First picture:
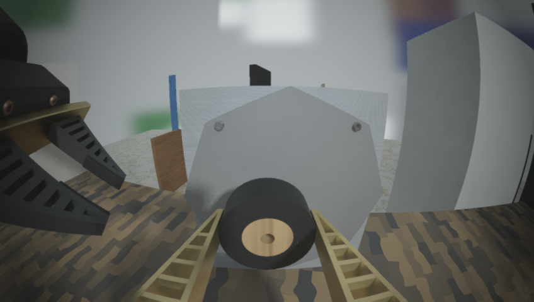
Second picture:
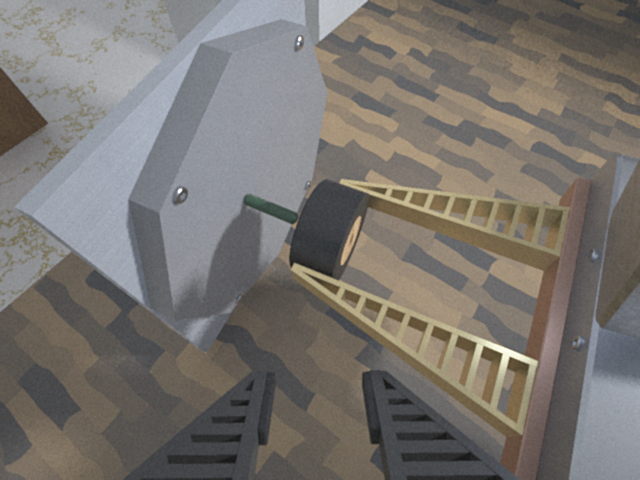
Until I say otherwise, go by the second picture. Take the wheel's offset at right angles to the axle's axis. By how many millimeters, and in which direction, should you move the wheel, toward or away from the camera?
1.2 mm away from the camera

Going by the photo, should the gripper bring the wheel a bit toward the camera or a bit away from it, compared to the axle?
A bit away from the camera, 1.2 mm.

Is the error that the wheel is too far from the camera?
No

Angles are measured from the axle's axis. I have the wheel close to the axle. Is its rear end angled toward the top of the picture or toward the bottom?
Top
